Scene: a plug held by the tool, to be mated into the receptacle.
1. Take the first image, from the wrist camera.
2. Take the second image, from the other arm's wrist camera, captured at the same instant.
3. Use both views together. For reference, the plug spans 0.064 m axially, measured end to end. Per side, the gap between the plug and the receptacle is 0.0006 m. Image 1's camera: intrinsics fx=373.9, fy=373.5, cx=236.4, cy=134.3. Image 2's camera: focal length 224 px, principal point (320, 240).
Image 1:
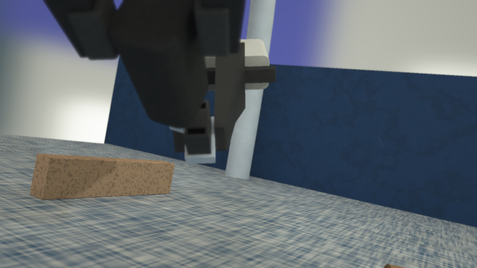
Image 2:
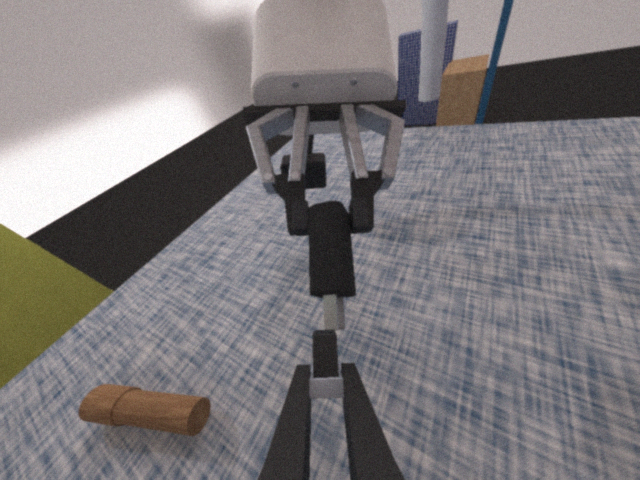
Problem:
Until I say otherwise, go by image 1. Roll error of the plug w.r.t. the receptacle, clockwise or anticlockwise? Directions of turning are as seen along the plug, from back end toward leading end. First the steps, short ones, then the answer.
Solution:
Across its leading end, its midline runs from (176, 115) to (190, 119)
Matched to the receptacle, that would run from (176, 117) to (190, 117)
So it's rolled about 20° clockwise
So: Clockwise

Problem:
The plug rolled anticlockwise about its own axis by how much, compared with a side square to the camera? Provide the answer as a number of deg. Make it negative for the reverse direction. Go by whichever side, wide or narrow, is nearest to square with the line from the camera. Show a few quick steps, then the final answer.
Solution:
Across its leading end, its midline runs from (176, 115) to (190, 119)
Square to the camera, that would run from (176, 119) to (190, 115)
So it's rolled about 35° clockwise
So: -35

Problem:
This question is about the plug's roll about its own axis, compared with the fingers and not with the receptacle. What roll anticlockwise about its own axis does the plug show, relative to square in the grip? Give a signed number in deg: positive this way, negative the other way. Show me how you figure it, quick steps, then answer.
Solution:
Across its leading end, its midline runs from (176, 115) to (190, 119)
Square in the fingers, that would run from (176, 117) to (190, 117)
So it's rolled about 20° clockwise
So: -20

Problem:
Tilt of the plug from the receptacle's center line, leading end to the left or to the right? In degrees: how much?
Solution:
Right, 1°

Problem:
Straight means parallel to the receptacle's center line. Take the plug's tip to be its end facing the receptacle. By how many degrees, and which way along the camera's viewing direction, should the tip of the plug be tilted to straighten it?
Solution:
4° toward the camera

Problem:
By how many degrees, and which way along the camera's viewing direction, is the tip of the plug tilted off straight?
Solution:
4° away from the camera
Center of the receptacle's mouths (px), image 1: (196, 117)
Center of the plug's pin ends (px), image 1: (183, 117)
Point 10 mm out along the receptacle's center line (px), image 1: (193, 105)
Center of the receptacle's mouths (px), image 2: (324, 331)
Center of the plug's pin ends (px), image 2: (335, 329)
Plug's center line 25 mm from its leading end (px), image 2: (332, 278)
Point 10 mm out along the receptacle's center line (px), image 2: (323, 309)
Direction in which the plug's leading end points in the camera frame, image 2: [0.03, 0.94, -0.35]
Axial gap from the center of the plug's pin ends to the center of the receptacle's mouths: 0.6 mm
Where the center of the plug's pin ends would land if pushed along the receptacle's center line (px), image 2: (335, 331)
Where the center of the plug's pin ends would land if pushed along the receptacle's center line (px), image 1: (183, 118)
